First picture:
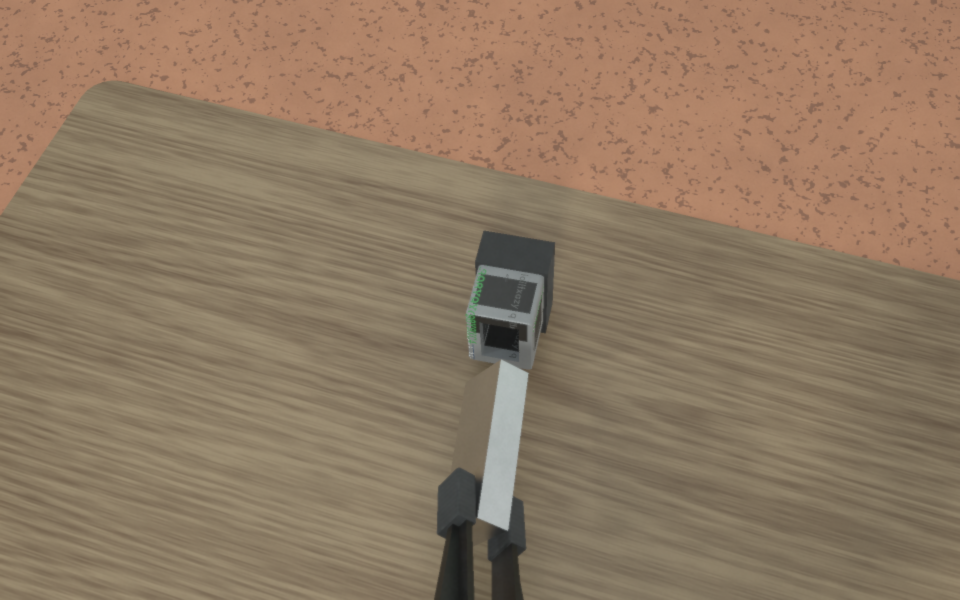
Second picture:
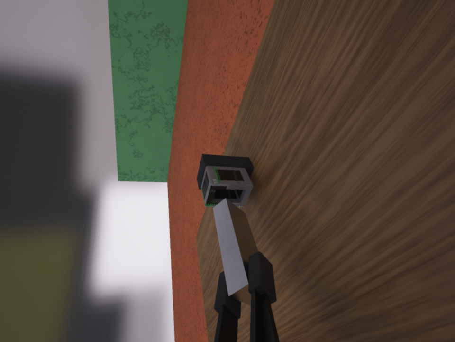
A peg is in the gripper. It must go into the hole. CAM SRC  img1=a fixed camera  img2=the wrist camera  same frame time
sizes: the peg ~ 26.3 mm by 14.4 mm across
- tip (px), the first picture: (496, 377)
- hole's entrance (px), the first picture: (499, 342)
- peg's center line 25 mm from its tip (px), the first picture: (488, 428)
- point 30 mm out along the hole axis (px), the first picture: (484, 402)
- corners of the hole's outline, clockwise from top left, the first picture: (479, 322), (518, 329), (519, 362), (481, 355)
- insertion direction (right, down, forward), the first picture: [0.22, -0.84, 0.50]
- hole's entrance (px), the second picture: (229, 196)
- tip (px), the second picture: (229, 210)
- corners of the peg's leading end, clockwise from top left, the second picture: (212, 208), (225, 197), (245, 213), (232, 222)
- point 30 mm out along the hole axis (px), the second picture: (237, 222)
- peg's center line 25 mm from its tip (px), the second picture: (235, 233)
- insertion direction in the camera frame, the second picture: [-0.23, -0.63, 0.74]
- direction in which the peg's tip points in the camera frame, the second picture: [-0.18, -0.55, 0.82]
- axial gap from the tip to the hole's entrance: 20.2 mm
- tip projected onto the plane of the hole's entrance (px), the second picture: (224, 193)
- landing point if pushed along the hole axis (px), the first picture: (506, 337)
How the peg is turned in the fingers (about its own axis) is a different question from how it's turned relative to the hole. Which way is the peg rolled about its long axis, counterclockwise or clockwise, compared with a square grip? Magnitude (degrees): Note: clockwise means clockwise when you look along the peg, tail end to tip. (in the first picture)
0.4 degrees counterclockwise
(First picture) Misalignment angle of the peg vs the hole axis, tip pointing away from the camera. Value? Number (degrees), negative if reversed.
5.3
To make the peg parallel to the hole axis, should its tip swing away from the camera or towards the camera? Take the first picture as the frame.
towards
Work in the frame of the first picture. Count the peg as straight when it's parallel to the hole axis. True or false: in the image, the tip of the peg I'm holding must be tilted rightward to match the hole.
True
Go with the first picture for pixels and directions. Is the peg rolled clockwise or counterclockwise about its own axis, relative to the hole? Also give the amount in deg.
36.2 degrees clockwise
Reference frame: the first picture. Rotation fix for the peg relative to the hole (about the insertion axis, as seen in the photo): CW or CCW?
CCW
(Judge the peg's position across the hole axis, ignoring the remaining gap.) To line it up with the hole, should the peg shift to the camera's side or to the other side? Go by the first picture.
the other side
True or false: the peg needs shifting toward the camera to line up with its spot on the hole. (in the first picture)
False
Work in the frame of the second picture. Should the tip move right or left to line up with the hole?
right
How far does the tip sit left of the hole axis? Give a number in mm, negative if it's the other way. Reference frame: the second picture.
3.6
